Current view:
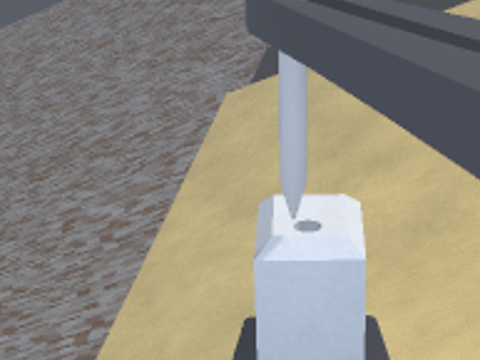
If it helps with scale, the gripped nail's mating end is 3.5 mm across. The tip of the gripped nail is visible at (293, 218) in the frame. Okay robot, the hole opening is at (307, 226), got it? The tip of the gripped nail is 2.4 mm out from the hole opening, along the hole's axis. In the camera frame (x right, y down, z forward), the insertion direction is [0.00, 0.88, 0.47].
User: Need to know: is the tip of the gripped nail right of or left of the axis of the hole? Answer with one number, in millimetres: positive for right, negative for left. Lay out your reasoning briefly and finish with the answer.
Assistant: Tip at (293, 218), hole at (307, 226)
Gap along the axis ≈ 2.4 mm
Pushed straight in, it lands at (293, 234)
Its miss has a component of 14.0 px left
Scale that way ≈ 7.54 px/mm
Offset = 14.0 / 7.54 = 1.9 mm
Final answer: -1.9
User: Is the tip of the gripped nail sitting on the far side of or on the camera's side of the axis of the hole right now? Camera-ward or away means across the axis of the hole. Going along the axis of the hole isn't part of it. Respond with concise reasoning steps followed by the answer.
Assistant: Tip at (293, 218), hole at (307, 226)
Gap along the axis ≈ 2.4 mm
Pushed straight in, it lands at (293, 234)
Its miss has a component of 8.5 px towards the camera
Scale that way ≈ 3.21 px/mm
Offset = 8.5 / 3.21 = 2.6 mm
Final answer: camera's side
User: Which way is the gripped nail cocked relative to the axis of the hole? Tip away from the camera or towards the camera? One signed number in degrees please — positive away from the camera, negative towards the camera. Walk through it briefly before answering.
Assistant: If it were straight, the gripped nail would be seen about 65° from end-on
It's seen about 66° from end-on
Its back end leans 66 - 65 = 1° away from the camera, so its tip points towards the camera
Final answer: -1
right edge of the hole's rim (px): (321, 226)
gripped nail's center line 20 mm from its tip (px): (292, 69)
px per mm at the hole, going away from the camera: 3.2
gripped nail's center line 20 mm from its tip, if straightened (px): (291, 70)
